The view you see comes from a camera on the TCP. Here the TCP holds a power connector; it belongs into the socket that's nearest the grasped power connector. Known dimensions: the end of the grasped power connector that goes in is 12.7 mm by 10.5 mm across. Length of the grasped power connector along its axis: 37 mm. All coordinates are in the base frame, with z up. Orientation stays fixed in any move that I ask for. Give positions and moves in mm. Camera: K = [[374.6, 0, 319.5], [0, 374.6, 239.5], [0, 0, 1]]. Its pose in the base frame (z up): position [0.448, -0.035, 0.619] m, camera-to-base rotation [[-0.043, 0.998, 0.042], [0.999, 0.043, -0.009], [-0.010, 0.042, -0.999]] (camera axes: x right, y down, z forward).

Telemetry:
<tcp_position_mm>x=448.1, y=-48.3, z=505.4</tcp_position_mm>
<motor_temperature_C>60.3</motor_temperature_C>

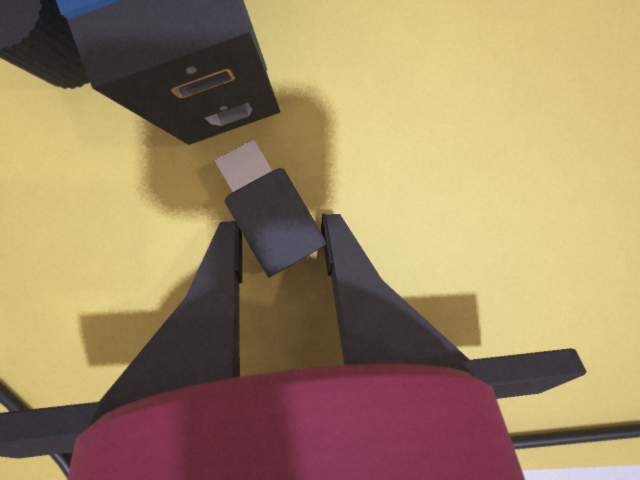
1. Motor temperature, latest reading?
60.3 C
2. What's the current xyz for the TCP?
x=448.1, y=-48.3, z=505.4
